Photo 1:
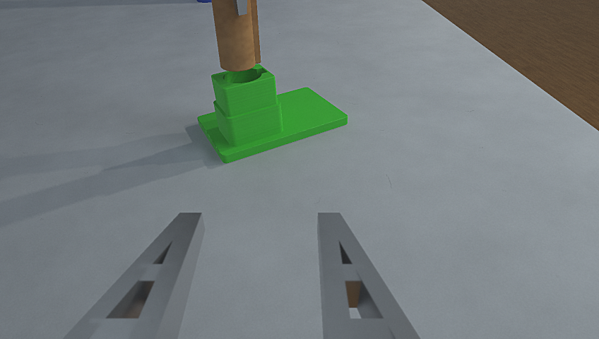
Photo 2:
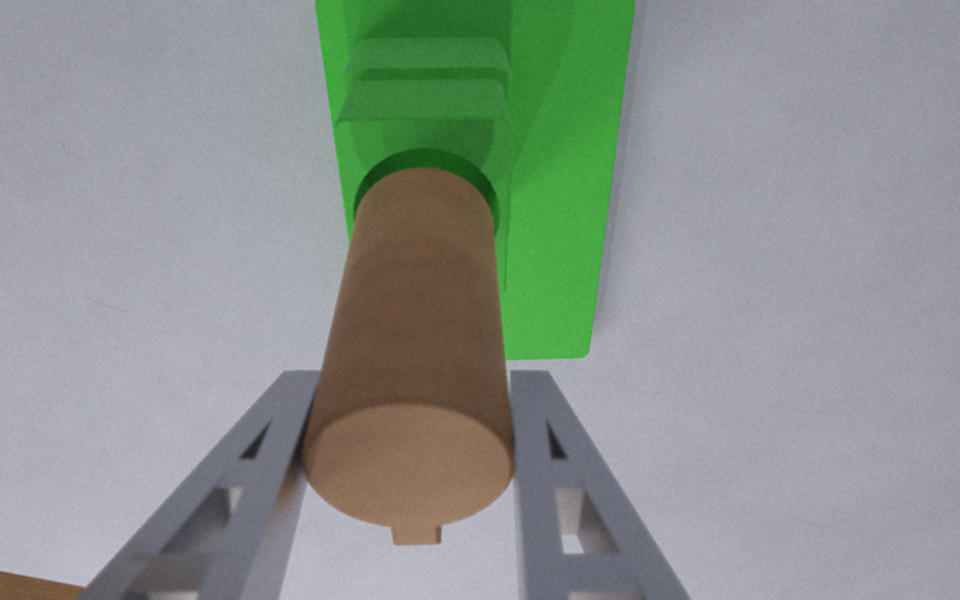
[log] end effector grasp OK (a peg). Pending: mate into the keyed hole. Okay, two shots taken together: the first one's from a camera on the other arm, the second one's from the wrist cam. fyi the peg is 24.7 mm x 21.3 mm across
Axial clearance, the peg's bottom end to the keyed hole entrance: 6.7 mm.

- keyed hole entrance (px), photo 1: x=242, y=75
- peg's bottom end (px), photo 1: x=238, y=65
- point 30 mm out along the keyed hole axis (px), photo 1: x=234, y=25
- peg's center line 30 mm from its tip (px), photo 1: x=232, y=13
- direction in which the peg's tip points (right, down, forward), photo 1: [0.01, 0.81, 0.58]
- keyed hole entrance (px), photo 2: x=427, y=217
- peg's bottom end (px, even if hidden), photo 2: x=425, y=228
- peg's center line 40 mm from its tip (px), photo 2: x=412, y=430
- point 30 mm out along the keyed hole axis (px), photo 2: x=420, y=331
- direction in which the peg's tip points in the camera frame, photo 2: [-0.03, -0.63, 0.78]
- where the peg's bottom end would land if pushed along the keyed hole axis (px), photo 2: x=426, y=207
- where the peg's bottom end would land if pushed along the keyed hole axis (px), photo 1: x=239, y=76
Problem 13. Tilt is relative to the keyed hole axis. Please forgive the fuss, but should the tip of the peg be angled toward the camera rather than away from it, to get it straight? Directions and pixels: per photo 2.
No
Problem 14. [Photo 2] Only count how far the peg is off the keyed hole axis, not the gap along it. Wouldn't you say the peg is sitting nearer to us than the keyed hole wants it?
Yes
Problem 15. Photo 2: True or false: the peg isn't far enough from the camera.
True
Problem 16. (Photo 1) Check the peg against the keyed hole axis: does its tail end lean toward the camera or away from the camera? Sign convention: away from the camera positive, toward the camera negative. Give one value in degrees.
1
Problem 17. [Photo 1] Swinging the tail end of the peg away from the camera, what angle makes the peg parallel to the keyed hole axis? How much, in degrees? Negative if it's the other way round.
-1
